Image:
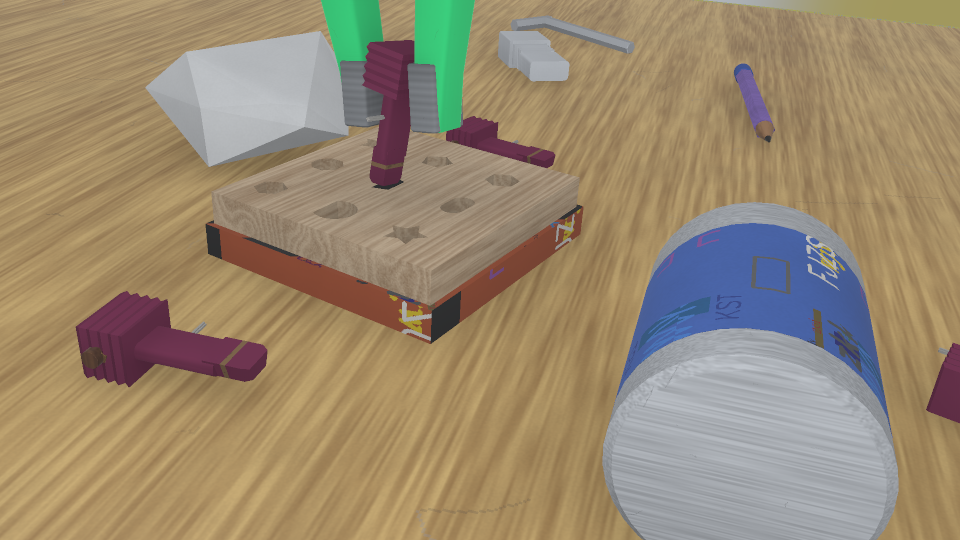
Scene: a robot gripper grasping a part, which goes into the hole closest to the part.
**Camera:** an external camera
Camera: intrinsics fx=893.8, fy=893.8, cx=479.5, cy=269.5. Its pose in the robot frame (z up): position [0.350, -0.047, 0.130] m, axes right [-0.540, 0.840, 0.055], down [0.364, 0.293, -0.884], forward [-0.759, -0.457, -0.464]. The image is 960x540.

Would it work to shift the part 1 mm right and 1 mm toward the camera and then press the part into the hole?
Not yet. That move goes the wrong way. Swing the part's top 8° left, pivoting on its bottom. Roll it 7° counterclockwise, as seen from its top. Shift the part 1 mm right and 1 mm away from the camera. Then slide it straight in.

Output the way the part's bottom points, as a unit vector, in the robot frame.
[0.10, -0.09, -0.99]

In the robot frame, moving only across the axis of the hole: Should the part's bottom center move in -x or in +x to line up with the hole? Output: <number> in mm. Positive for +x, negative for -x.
-2

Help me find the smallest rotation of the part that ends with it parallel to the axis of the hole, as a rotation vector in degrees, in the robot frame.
[5, 6, 0]

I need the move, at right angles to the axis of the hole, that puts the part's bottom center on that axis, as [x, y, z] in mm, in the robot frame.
[-1.7, 0.1, 0.0]

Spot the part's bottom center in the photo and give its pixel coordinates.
(386, 182)

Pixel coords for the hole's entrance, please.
(389, 183)

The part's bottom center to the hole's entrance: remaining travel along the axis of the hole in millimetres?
1 mm

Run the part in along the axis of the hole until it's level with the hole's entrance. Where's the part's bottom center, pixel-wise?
(386, 185)

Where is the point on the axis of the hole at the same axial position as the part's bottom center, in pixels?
(389, 180)

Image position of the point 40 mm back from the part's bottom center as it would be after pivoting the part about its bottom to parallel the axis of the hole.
(387, 56)
